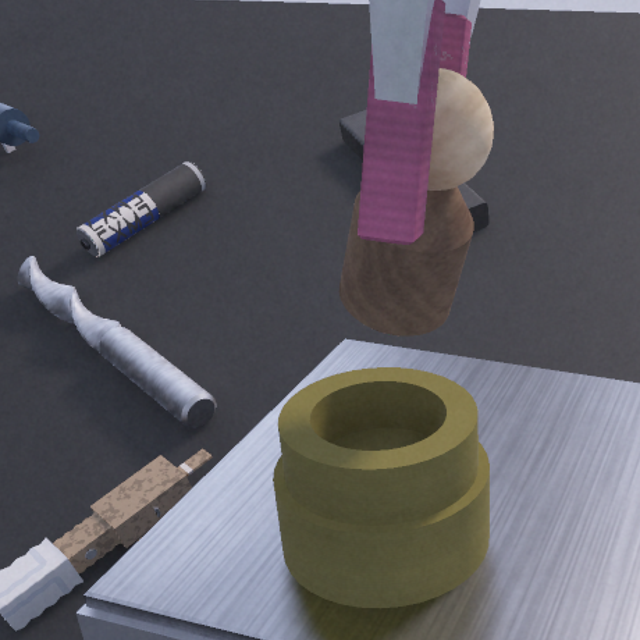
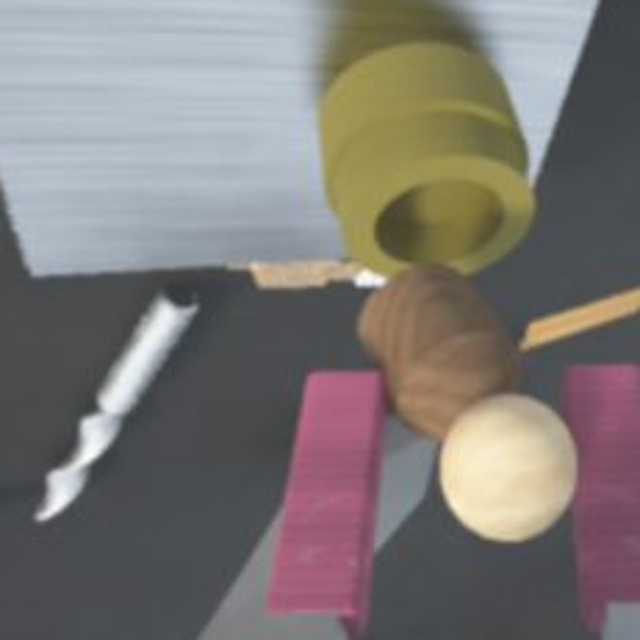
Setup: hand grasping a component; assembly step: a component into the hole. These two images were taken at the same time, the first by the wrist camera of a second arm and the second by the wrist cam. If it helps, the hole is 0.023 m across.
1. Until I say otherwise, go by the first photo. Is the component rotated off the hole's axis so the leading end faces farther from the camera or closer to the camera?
Farther
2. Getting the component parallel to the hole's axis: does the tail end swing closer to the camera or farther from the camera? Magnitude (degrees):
17° farther
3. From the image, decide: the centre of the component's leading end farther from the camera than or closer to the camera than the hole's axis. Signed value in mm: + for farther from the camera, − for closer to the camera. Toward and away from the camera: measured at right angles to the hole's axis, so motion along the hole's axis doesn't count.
+6.2
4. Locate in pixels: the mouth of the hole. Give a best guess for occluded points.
(378, 413)
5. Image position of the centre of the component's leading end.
(394, 299)
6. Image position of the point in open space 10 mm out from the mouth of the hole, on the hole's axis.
(375, 361)
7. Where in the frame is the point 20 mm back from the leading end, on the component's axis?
(418, 198)
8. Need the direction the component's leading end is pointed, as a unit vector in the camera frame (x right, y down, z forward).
[-0.25, 0.67, 0.70]
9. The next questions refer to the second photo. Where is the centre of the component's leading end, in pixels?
(416, 312)
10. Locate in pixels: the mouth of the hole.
(440, 224)
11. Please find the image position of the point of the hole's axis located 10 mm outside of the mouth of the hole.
(451, 271)
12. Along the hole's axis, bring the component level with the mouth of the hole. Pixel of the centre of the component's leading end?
(399, 223)
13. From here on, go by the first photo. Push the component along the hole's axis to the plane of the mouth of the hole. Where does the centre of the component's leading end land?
(399, 394)
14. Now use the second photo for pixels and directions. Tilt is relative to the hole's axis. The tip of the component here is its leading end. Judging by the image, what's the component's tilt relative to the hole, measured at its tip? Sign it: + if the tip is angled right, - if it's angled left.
-14°
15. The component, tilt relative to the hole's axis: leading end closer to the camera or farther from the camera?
Farther
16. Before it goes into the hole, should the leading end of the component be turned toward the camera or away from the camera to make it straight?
toward
